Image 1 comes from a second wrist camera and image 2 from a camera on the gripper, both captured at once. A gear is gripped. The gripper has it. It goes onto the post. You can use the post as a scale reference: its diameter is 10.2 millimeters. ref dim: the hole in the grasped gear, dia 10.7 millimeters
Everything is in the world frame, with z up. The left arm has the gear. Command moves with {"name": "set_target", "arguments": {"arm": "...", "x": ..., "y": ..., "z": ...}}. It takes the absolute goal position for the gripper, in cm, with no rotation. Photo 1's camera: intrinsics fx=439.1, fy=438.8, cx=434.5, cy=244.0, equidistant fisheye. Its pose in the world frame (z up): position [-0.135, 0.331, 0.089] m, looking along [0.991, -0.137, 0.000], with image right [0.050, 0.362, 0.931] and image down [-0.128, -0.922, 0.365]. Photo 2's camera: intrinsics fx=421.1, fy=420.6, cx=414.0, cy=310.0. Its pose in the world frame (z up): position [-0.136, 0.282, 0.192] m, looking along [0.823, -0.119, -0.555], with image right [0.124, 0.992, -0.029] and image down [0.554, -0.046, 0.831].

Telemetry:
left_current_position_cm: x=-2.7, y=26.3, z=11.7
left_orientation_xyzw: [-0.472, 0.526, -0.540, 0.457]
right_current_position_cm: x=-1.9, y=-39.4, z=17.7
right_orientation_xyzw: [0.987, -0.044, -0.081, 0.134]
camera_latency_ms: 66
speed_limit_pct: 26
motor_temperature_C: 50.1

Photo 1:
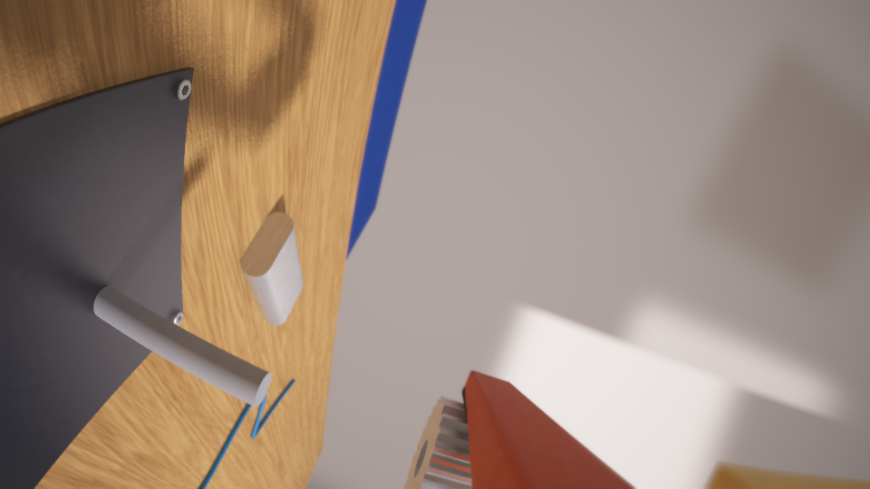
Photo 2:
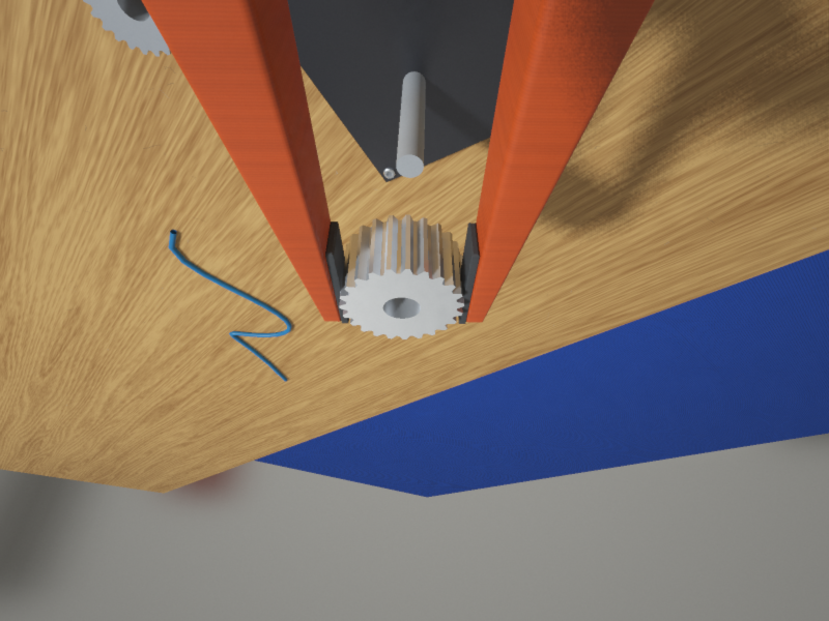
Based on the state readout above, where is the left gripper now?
x=-2.7, y=26.3, z=11.7

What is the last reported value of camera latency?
66 ms

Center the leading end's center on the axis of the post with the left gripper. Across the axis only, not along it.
{"name": "set_target", "arguments": {"arm": "left", "x": -2.6, "y": 26.3, "z": 11.7}}
